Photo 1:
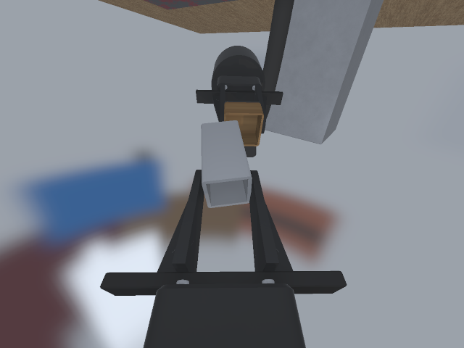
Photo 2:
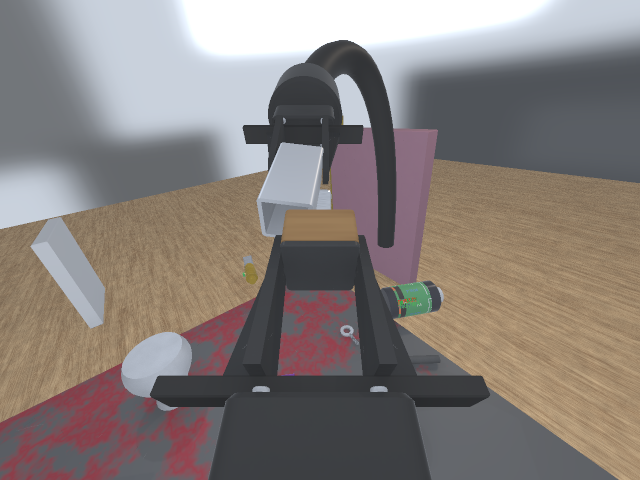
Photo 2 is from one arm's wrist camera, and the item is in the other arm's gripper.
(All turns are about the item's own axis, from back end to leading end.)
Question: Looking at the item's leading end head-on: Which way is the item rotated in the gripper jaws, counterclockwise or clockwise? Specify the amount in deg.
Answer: Clockwise, 4°

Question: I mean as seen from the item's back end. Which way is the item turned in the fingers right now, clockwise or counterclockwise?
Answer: Counterclockwise

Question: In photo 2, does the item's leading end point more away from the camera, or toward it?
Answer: Toward
